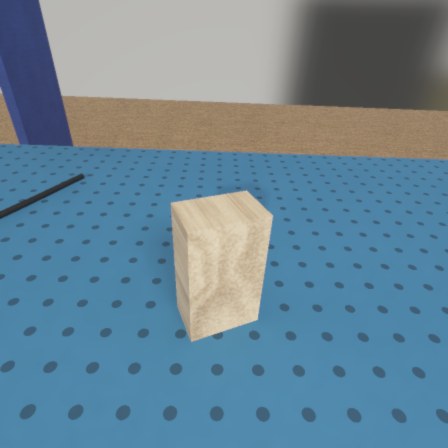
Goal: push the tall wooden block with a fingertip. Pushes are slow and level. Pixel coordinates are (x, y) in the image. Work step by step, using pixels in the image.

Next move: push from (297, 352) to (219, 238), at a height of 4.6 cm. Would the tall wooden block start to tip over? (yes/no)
Center of mass: (218, 267)
The push is 4.6 cm up, and the edge of the base is 1.1 cm past the center of mass.
Tipping takes table friction over about 0.2, and most tables have more.
Answer: yes
